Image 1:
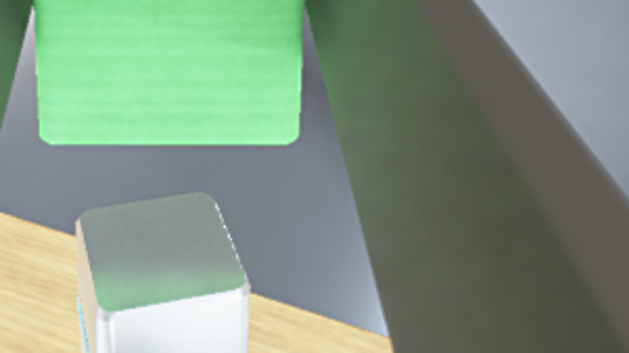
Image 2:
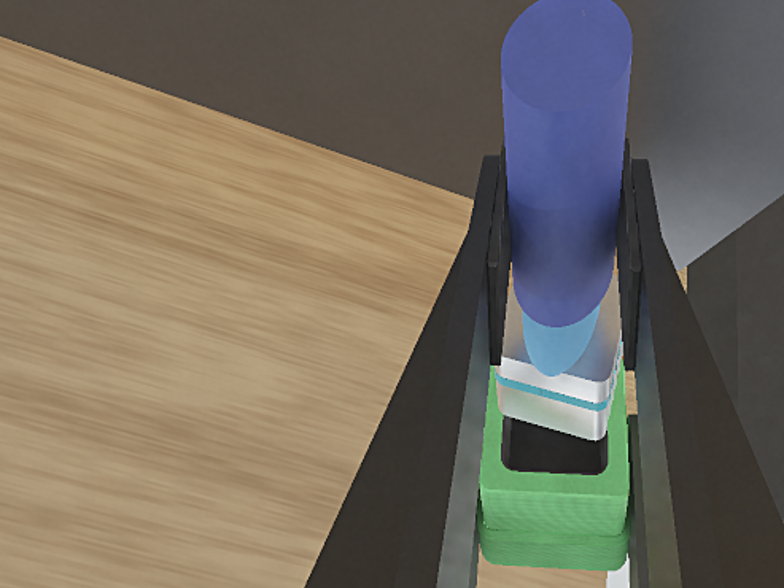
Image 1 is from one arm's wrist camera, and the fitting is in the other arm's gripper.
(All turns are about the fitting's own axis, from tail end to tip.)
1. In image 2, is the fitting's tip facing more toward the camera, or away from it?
away
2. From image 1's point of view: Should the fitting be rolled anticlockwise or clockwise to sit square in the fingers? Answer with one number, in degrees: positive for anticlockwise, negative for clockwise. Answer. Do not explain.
-13.3
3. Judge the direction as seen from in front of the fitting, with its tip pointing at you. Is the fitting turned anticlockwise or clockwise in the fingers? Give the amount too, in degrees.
anticlockwise, 13.3 degrees
